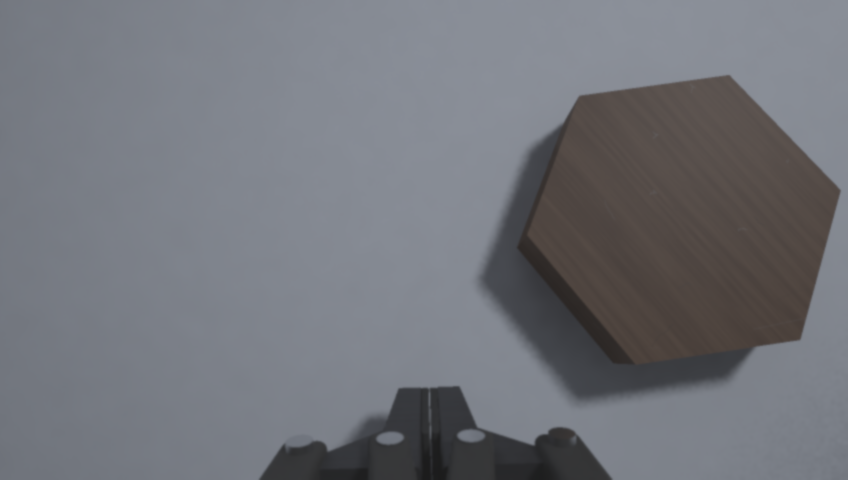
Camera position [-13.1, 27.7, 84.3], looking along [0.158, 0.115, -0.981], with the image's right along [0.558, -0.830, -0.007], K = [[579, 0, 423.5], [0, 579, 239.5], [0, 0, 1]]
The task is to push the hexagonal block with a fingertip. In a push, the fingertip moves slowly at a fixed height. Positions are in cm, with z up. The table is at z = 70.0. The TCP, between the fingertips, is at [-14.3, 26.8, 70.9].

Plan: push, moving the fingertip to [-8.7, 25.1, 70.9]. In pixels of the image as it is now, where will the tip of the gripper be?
[626, 256]

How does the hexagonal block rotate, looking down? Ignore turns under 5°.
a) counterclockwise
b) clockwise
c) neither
c
